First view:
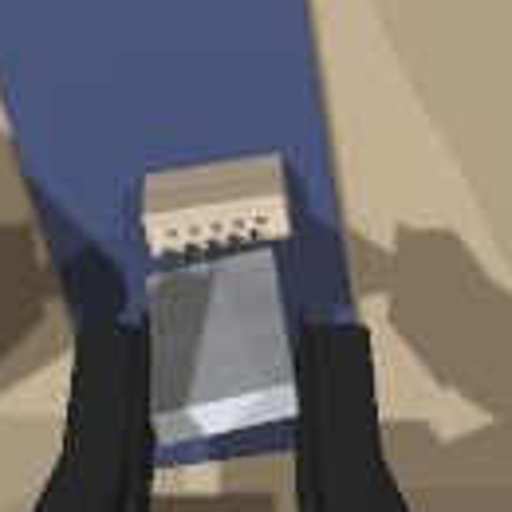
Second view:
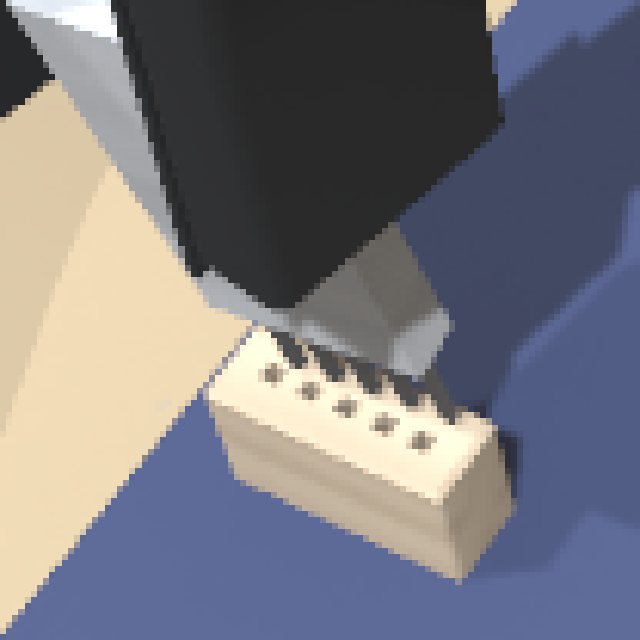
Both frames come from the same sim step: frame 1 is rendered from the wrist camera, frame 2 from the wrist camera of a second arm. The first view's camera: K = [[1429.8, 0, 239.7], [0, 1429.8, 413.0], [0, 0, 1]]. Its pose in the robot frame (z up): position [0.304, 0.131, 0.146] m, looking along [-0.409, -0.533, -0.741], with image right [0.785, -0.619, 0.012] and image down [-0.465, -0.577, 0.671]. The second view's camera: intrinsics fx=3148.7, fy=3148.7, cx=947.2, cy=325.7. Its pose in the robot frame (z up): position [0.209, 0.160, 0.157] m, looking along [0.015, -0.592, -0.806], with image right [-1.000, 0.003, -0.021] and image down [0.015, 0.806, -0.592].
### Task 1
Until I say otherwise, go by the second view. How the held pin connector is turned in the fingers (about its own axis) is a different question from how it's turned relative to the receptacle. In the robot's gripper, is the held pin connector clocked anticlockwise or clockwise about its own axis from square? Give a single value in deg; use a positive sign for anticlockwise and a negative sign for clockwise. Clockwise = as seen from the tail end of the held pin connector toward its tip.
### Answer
13

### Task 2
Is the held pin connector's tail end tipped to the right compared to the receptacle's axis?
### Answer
No

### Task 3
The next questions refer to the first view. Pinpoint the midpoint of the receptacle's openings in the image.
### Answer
(217,228)

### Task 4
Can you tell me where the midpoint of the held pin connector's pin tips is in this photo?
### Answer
(209,242)

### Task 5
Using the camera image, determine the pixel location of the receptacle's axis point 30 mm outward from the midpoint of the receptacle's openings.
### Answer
(217,405)

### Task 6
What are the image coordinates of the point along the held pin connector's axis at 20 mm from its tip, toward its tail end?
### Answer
(218,331)

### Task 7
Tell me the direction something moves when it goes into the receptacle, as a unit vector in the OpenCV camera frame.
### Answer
[-0.01, -0.67, 0.74]

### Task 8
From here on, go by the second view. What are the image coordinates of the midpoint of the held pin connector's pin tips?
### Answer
(374,389)

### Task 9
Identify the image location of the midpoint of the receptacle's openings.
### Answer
(347,405)

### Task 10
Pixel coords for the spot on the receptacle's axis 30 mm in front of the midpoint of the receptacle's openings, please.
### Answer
(239,52)

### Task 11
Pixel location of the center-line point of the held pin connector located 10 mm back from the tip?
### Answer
(317,296)

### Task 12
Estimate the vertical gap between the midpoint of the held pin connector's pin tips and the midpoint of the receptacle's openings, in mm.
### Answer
1

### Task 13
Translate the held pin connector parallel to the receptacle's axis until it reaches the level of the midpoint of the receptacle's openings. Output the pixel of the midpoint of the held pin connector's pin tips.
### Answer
(376,396)

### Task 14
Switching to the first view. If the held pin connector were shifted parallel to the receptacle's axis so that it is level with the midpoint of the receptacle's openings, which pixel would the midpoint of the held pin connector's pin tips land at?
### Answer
(209,238)
